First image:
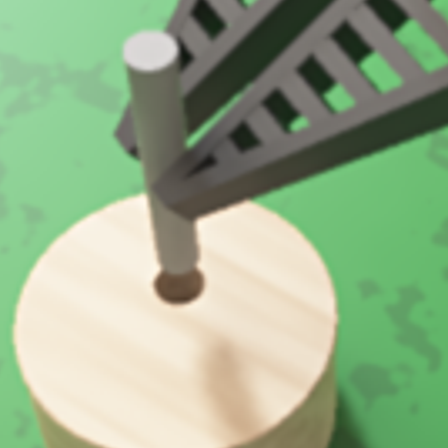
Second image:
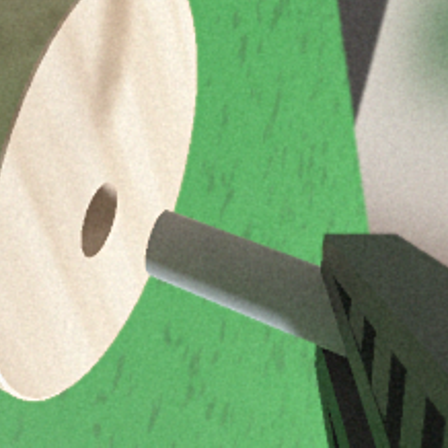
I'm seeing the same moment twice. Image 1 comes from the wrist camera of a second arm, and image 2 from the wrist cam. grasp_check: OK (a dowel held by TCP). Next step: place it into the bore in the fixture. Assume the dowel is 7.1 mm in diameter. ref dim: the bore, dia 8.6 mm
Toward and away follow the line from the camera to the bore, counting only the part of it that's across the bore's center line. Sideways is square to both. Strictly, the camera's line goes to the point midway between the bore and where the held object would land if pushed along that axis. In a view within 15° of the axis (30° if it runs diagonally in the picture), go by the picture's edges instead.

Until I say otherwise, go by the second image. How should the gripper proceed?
It's lined up and straight, so slide it straight in.
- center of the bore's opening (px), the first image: (179, 283)
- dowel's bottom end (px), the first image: (178, 255)
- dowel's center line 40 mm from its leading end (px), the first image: (154, 83)
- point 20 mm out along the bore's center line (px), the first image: (169, 208)
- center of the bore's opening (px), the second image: (99, 219)
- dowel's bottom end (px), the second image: (158, 241)
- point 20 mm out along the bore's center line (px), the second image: (262, 282)
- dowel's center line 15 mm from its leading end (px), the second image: (289, 293)
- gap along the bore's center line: 8 mm
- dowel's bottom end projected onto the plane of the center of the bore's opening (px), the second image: (98, 218)
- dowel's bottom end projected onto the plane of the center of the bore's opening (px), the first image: (181, 283)
